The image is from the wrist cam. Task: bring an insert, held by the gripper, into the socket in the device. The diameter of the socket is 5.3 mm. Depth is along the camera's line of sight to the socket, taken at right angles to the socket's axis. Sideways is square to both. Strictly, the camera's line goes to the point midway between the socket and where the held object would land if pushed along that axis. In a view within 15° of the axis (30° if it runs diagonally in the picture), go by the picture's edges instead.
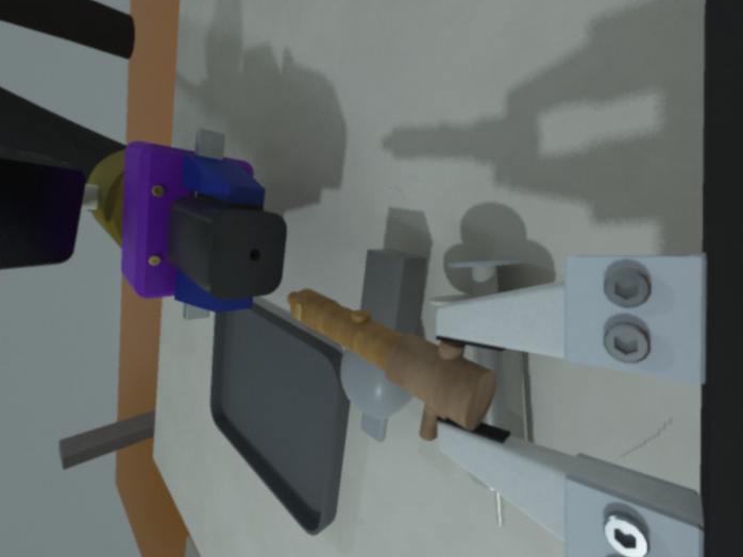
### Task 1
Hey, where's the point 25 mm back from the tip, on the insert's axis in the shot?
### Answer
(340, 323)
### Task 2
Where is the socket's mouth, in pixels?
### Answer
(255, 254)
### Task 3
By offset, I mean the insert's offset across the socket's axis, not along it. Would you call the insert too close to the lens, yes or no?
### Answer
Yes
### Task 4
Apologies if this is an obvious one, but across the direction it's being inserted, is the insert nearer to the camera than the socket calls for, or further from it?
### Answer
nearer
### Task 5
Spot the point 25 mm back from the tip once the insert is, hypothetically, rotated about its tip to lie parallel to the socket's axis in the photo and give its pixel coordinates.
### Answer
(340, 323)
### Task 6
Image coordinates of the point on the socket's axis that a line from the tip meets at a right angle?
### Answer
(308, 278)
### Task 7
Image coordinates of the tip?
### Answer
(292, 298)
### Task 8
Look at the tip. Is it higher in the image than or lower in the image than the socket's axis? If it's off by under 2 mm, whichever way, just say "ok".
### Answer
lower
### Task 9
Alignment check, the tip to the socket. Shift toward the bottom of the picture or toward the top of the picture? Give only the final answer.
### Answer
up
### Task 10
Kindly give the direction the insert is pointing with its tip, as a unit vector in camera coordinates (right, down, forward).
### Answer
[-0.72, -0.22, 0.65]
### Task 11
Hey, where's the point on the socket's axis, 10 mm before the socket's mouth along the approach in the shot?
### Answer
(268, 260)
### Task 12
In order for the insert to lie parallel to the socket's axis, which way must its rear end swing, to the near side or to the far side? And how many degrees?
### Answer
0 degrees
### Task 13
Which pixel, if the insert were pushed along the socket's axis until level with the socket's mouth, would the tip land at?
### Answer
(242, 270)
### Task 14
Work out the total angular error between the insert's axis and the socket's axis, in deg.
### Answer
0
